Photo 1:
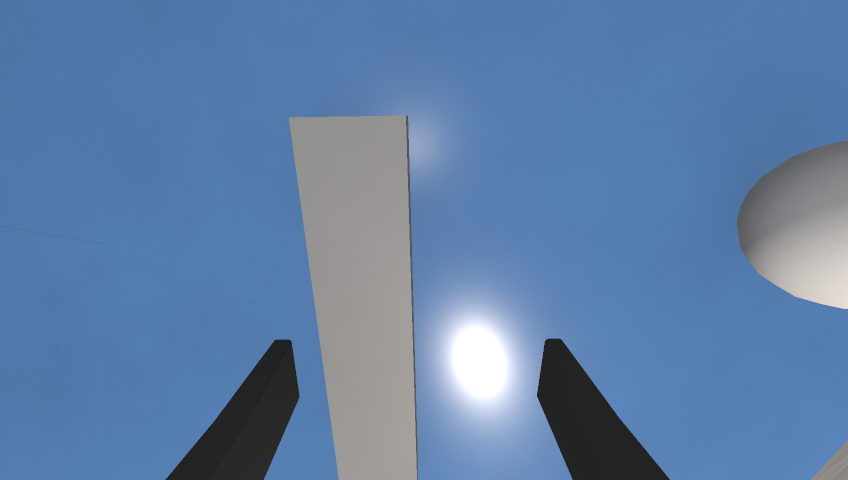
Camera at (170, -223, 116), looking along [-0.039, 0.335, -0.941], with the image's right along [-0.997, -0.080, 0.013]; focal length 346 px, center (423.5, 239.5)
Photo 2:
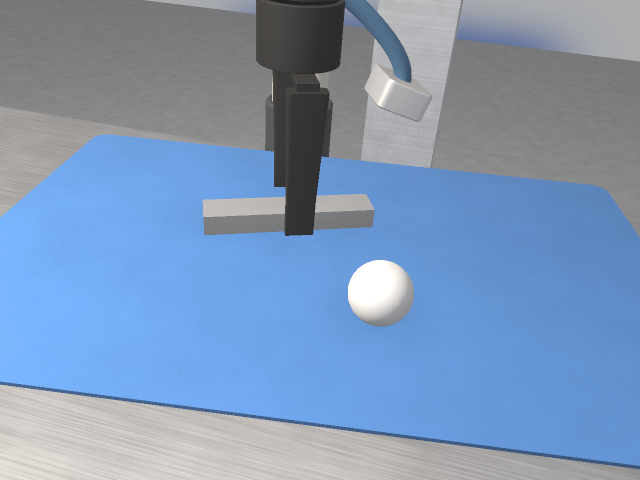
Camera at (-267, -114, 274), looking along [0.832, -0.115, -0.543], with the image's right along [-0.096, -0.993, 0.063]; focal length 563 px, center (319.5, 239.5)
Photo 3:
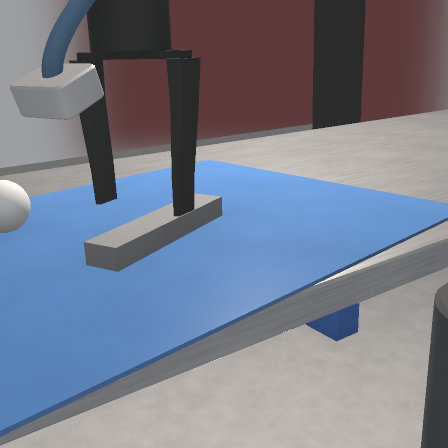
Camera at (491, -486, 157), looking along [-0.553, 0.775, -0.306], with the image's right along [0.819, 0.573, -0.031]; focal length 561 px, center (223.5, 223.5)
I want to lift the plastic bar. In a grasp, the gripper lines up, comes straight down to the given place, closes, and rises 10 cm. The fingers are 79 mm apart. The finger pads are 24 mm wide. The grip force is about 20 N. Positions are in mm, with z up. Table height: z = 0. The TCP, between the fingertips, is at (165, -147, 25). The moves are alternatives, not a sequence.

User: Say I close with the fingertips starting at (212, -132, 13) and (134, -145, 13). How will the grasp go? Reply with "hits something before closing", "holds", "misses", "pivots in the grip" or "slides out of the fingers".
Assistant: holds

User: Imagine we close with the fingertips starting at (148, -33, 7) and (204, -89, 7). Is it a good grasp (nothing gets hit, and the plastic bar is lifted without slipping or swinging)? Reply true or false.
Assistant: false

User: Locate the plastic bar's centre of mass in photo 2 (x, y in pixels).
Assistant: (288, 213)

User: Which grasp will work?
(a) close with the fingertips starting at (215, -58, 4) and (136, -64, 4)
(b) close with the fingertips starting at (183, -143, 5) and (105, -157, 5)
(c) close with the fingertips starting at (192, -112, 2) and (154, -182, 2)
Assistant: (a)

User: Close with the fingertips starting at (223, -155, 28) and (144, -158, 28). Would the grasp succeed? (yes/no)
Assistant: no
